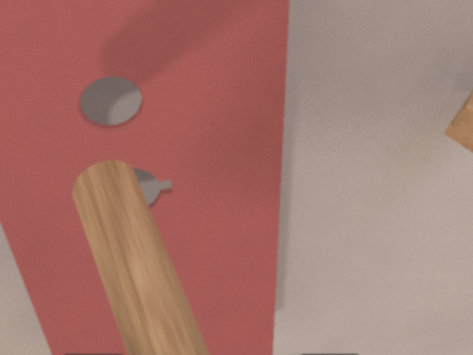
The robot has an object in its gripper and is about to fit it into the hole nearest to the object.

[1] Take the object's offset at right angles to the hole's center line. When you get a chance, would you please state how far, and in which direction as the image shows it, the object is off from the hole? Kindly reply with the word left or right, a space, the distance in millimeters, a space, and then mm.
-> left 1.9 mm
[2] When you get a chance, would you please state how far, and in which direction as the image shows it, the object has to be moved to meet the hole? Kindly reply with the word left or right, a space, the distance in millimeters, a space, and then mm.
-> right 1.9 mm
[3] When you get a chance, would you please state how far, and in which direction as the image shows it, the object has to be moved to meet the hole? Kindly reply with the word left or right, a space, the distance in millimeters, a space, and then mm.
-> right 1.9 mm
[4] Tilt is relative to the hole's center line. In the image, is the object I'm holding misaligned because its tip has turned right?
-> No
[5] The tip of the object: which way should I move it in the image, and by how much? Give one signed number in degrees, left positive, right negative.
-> -14°
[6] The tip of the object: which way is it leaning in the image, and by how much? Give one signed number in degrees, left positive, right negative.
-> 14°
